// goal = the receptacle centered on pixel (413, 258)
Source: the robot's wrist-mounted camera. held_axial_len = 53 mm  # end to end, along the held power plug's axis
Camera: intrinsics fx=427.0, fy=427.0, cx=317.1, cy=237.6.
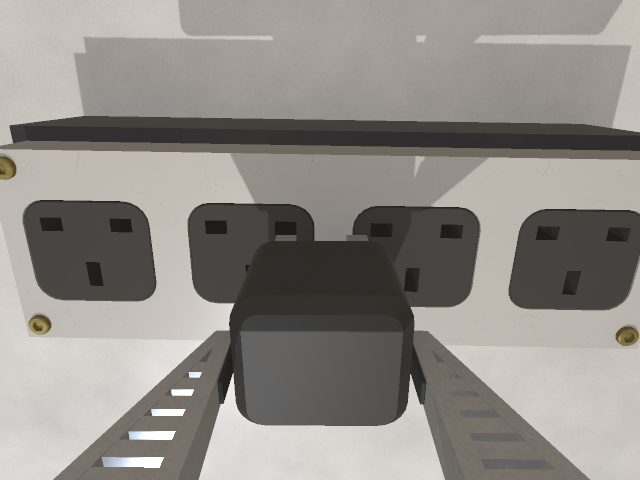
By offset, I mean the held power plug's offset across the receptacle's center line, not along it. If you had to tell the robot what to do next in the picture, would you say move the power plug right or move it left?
I'd say move it right.
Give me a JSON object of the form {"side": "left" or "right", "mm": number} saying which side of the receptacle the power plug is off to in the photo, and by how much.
{"side": "left", "mm": 29.5}
